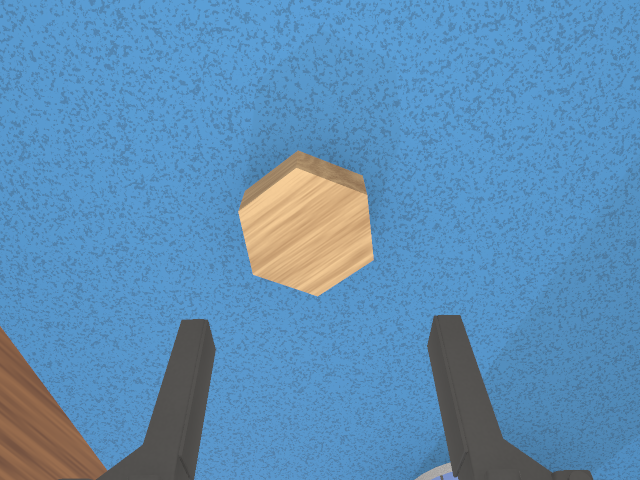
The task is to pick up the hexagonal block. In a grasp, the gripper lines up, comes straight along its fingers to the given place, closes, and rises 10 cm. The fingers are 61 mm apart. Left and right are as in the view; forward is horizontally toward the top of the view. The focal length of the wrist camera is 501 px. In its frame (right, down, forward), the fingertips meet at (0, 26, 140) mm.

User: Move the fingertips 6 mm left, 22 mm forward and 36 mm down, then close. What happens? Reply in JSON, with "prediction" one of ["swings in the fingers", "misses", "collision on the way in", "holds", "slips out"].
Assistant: {"prediction": "holds"}

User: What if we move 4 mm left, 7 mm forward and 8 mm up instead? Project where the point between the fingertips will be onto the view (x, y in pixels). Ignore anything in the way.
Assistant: (305, 330)

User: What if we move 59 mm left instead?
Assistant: (111, 333)

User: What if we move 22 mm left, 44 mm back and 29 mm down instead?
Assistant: (262, 379)

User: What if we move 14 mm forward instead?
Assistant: (321, 290)

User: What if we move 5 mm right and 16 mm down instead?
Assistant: (335, 299)
